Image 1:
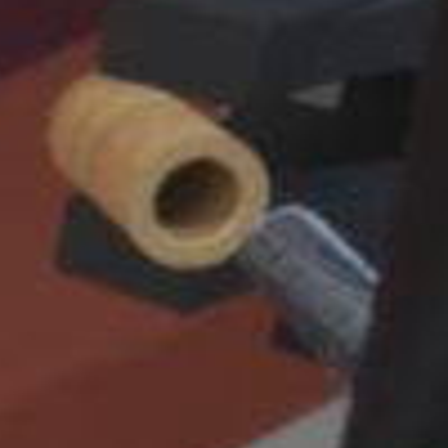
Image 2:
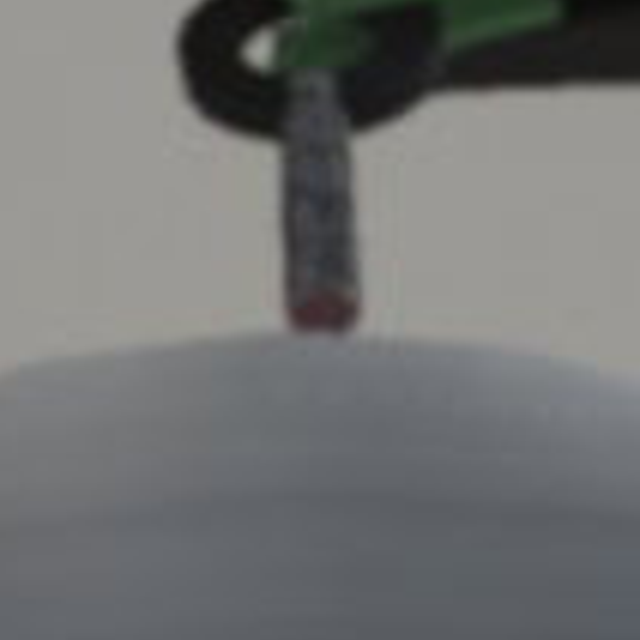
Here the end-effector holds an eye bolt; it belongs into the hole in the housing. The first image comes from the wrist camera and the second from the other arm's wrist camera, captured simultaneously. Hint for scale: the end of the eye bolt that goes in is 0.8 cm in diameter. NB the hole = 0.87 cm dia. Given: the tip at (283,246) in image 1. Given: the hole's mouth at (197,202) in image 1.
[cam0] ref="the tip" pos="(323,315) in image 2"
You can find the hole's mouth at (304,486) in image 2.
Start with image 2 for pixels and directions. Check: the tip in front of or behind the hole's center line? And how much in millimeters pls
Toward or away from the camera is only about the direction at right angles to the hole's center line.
In front, 1.5 mm

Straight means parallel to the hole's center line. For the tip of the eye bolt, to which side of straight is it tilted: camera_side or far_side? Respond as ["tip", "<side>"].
["tip", "camera_side"]

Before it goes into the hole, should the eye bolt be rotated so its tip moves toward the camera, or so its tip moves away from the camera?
It should be rotated so its tip moves away from the camera.

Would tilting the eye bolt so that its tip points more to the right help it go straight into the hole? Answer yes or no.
no

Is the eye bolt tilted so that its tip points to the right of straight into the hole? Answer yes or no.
yes
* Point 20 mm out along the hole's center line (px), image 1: (264,257)
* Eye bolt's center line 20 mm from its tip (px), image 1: (358,329)
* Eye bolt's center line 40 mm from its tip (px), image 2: (311,70)
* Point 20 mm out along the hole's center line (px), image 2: (312,323)
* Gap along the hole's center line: 19.8 mm
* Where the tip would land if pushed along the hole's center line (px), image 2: (316,478)
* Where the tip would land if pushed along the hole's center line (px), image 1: (214,192)
